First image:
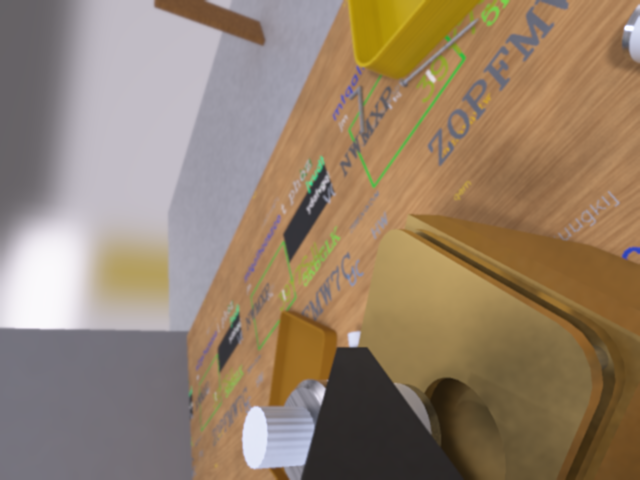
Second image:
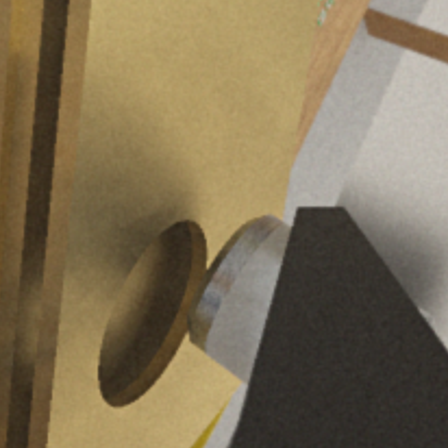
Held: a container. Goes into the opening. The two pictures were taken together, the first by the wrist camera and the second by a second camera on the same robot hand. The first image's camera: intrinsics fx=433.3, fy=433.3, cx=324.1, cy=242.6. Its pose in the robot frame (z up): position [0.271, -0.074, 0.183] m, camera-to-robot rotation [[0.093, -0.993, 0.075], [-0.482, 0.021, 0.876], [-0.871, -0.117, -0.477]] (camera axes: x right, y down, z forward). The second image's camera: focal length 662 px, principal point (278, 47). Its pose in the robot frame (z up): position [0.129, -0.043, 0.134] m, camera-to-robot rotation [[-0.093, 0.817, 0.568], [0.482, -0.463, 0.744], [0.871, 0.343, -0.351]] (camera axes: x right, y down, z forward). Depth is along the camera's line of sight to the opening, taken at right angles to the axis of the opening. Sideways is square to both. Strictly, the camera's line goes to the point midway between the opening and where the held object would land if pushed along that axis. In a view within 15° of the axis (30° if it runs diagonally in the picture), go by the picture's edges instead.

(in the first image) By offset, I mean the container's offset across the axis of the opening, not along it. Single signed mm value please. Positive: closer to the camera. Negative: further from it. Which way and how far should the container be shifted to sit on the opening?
10.4

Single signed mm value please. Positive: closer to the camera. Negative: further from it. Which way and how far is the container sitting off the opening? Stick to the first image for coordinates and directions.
-10.4

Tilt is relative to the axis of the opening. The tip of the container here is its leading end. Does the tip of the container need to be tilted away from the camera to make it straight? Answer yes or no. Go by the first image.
no

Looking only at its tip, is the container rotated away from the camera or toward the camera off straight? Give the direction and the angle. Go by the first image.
Away from the camera, 11°

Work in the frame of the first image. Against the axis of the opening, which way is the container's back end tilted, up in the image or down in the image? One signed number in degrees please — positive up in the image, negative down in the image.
+7

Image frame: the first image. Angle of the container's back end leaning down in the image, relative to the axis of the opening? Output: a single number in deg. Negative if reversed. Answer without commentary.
-7

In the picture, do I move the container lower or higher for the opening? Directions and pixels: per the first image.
Move it lower in the picture.

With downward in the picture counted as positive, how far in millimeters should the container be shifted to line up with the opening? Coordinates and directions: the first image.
+4.5 mm

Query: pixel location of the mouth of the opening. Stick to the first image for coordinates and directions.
(457, 438)

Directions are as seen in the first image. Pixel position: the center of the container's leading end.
(410, 431)

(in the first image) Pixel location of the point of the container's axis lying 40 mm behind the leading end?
(286, 435)

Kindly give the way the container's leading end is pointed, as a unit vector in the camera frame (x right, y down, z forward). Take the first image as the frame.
[0.83, 0.20, 0.52]

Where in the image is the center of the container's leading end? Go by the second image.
(225, 271)

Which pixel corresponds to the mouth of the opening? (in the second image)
(159, 310)

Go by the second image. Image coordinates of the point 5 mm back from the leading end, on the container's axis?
(248, 287)

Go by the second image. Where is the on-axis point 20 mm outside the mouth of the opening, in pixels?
(263, 357)

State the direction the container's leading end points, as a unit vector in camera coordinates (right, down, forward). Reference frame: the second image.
[-0.83, -0.44, 0.35]

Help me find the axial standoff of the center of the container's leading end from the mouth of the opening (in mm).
6.6 mm

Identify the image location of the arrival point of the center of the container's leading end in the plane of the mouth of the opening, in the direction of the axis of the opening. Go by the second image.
(194, 258)

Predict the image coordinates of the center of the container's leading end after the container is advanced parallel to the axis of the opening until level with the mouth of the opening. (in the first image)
(429, 427)

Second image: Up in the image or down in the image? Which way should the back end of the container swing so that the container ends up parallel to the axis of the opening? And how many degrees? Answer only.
up, 12°

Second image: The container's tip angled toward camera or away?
toward
